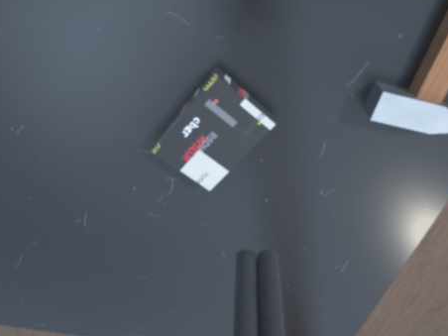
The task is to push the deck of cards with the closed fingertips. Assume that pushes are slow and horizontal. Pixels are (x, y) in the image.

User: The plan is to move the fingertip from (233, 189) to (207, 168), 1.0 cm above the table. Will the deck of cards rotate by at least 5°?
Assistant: Yes
